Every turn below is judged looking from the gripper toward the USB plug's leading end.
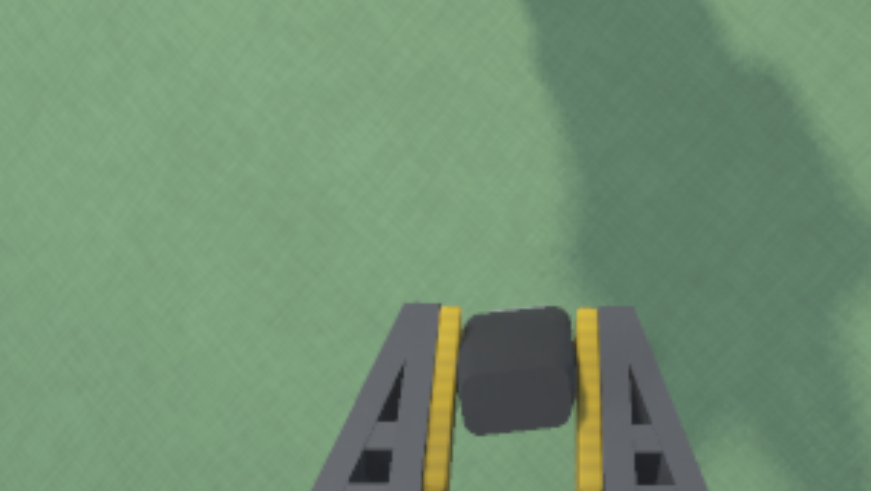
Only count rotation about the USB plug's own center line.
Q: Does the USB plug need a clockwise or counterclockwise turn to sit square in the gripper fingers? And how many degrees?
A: Clockwise, 7°
